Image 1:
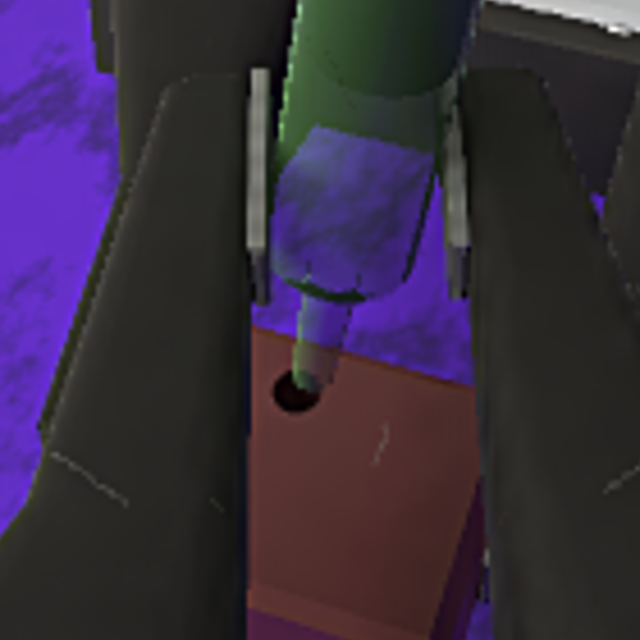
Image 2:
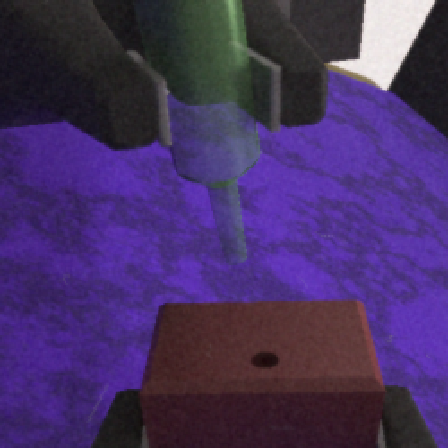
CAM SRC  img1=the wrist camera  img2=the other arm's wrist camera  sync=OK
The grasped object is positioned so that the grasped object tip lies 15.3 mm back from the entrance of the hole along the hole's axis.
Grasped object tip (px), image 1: (312, 374)
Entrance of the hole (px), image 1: (296, 391)
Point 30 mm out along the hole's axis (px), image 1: (278, 202)
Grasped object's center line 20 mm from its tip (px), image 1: (346, 210)
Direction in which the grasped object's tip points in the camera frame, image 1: [-0.13, 0.70, 0.70]
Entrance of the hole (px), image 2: (264, 360)
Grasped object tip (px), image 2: (235, 258)
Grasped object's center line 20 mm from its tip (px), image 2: (211, 130)
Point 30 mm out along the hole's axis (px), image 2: (263, 175)
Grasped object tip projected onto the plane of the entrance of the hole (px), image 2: (239, 340)
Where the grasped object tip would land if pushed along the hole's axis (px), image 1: (319, 459)

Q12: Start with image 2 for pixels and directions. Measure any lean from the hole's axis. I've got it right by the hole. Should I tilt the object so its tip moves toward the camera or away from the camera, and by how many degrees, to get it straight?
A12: Tip toward the camera, 10°

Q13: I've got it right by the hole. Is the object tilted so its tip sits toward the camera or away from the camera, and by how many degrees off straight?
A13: Tip away from the camera, 10°

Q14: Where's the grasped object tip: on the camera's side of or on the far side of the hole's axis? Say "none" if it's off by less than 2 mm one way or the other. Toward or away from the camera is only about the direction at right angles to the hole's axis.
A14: Far side

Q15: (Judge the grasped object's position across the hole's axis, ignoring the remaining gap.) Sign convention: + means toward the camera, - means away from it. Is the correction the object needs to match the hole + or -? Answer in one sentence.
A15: The correction is +.

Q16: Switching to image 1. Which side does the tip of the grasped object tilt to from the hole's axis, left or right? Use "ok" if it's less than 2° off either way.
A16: Left

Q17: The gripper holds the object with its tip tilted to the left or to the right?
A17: The tip is tilted to the left.
